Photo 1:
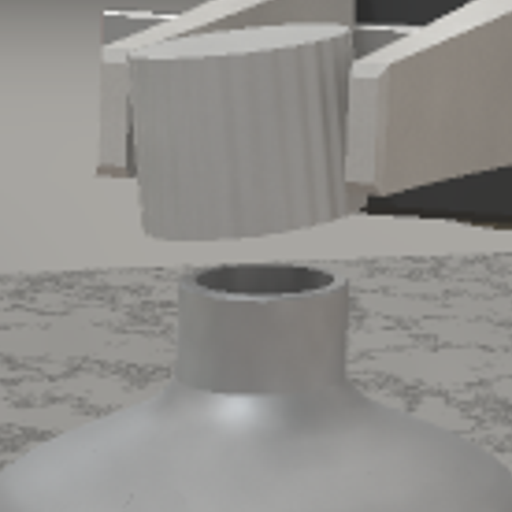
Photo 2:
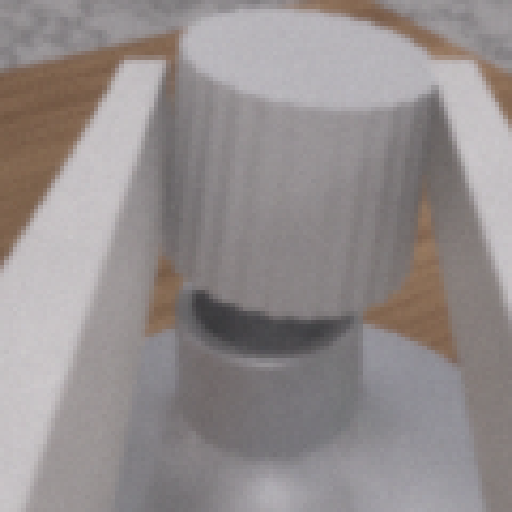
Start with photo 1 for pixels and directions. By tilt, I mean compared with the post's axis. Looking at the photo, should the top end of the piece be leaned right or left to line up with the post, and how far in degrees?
Right, 8°
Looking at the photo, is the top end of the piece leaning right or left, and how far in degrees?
Left, 8°
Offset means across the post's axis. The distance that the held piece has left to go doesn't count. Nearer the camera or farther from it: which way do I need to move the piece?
Nearer the camera.
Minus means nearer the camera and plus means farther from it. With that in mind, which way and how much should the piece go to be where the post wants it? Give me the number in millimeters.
-1 mm
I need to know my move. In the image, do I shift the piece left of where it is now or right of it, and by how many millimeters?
Right of it, 1 mm
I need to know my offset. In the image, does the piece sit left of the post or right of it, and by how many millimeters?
Left of it, 1 mm
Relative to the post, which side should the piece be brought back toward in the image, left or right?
Right
